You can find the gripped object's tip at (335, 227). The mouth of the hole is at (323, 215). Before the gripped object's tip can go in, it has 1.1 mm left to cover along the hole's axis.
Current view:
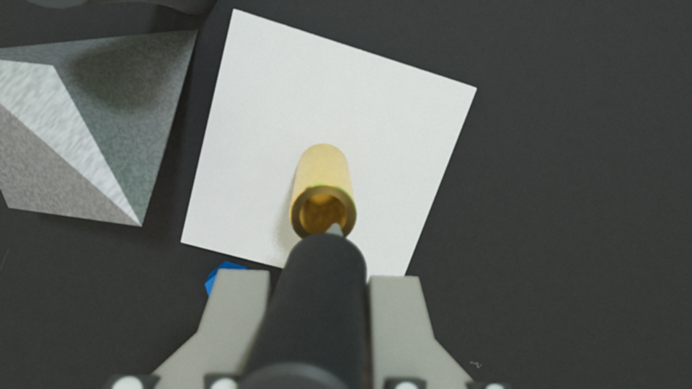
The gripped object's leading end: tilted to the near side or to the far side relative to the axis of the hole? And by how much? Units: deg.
1° to the far side
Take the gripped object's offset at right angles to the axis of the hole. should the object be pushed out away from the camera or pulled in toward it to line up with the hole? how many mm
pulled in toward the camera, 3.1 mm
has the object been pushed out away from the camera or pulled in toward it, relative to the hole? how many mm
pushed out away from the camera, 3.1 mm
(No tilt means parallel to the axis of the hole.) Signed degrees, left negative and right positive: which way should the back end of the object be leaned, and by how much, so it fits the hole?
+6°
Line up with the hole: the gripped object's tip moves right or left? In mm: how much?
3.3 mm left
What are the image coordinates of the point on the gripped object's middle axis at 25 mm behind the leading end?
(326, 268)
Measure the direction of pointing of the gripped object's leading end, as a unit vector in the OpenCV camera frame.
[0.06, -0.31, 0.95]
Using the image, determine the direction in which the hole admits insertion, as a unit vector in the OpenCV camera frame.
[-0.05, -0.32, 0.95]
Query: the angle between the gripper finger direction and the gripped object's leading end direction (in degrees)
39
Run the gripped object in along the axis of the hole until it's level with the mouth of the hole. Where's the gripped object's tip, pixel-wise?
(335, 225)
